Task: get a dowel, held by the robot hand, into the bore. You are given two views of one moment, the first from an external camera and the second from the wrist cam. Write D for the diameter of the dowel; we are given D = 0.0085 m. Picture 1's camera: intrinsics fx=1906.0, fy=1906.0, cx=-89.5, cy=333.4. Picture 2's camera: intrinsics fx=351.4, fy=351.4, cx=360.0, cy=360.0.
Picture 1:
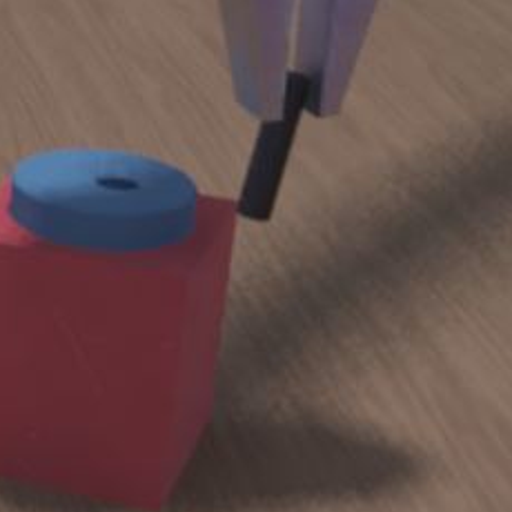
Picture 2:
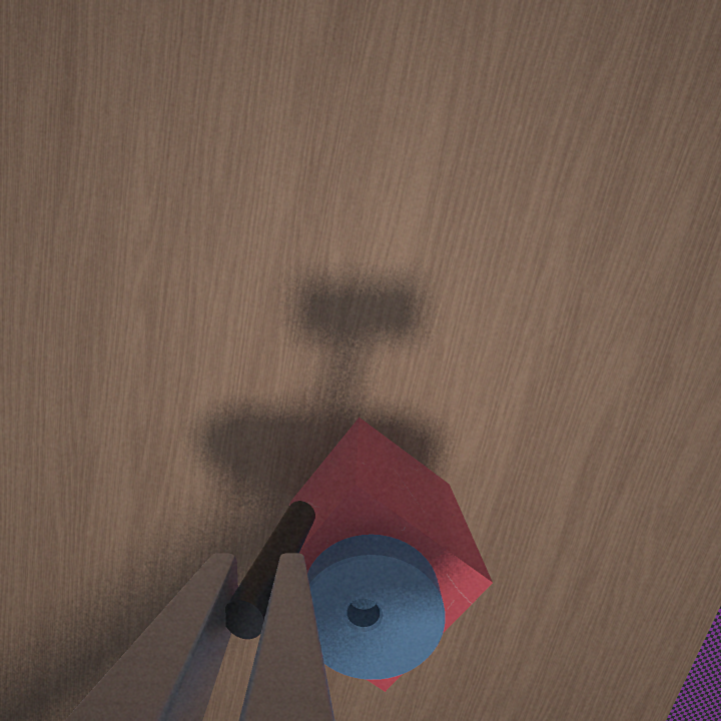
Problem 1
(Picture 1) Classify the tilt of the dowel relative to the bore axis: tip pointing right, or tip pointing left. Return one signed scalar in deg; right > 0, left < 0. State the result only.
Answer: -8
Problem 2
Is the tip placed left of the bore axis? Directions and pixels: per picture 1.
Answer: no
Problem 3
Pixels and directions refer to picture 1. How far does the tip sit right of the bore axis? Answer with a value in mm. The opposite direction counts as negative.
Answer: 34.1
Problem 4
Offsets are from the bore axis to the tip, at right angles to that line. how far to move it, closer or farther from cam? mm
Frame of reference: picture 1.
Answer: farther, 27.0 mm
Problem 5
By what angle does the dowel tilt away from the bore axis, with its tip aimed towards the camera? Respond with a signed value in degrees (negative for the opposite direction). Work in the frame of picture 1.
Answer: 2
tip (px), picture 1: (253, 214)
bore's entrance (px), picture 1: (117, 181)
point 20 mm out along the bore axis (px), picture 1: (125, 107)
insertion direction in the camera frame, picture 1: [-0.06, 0.91, 0.41]
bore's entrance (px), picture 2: (363, 615)
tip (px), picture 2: (301, 514)
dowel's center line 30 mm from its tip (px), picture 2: (255, 597)
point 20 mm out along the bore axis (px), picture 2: (362, 682)
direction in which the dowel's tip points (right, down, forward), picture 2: [0.15, -0.15, 0.98]
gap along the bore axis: 4.9 mm
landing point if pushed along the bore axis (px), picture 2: (304, 504)
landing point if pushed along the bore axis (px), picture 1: (250, 233)
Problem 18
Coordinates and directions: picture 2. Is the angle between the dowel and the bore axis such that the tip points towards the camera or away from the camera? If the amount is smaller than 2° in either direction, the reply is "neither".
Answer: neither
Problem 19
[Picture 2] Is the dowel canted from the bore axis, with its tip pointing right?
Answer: yes
